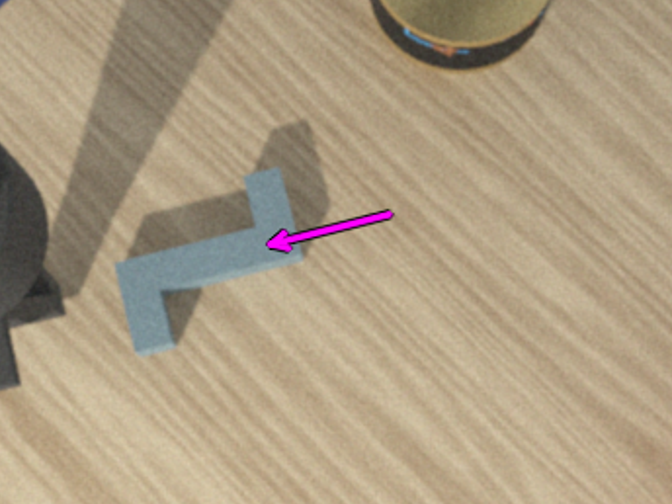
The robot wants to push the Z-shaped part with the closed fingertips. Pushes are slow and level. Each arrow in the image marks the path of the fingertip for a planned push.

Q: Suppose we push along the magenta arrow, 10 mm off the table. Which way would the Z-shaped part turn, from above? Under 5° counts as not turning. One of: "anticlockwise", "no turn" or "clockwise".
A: no turn
